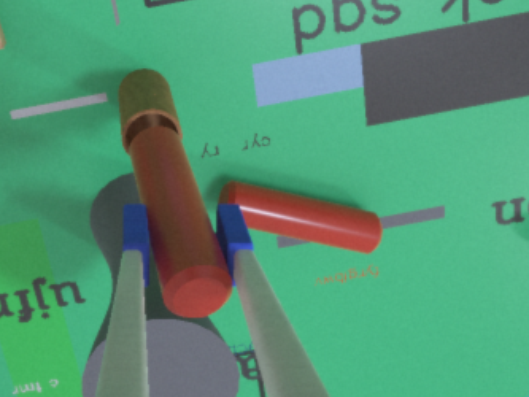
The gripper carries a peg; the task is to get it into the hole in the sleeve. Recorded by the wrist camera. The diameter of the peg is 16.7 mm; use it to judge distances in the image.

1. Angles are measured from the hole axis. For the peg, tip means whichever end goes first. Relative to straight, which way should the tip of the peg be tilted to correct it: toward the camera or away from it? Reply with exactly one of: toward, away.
away
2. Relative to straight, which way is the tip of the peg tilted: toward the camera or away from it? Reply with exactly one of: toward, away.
toward
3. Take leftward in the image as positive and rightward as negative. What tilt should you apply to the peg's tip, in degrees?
-3.8°
